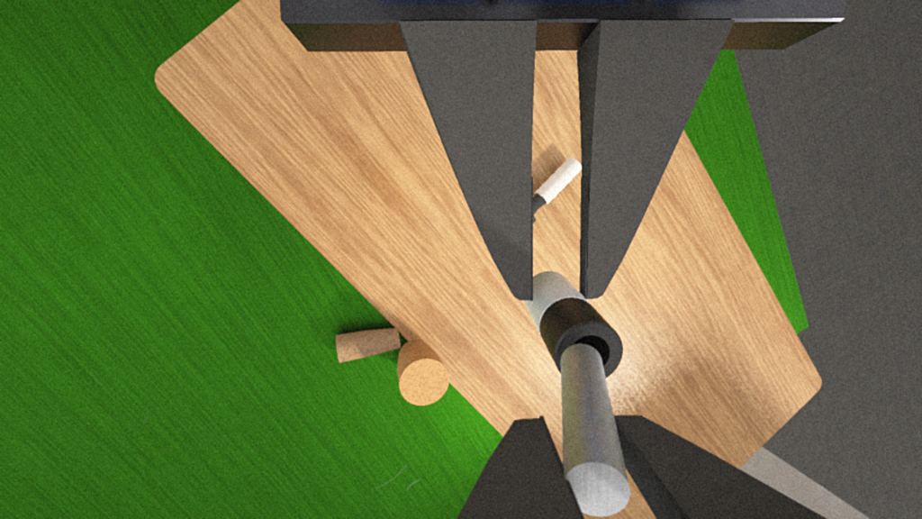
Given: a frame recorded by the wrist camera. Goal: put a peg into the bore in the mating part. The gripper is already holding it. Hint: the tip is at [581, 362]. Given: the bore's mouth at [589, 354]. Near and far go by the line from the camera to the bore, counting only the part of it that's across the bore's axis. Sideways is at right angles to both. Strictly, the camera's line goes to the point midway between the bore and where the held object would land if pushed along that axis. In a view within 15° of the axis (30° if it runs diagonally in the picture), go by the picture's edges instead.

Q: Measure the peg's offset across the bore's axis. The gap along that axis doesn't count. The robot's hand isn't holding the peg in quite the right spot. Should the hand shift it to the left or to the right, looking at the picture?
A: It should shift it to the right.
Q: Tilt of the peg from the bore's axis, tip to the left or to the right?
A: Right
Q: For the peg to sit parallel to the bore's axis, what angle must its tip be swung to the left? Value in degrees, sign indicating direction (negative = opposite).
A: 12
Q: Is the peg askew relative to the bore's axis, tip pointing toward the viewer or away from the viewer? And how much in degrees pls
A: 8 degrees away
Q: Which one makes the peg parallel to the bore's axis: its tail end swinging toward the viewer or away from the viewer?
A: Away
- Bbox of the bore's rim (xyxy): [568, 335, 609, 373]
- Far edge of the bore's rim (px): [599, 369]
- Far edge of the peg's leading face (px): [591, 378]
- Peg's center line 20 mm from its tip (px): [588, 426]
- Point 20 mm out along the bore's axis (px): [632, 415]
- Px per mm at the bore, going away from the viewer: 4.5
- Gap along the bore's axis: 3 mm
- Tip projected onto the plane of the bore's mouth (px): [576, 354]
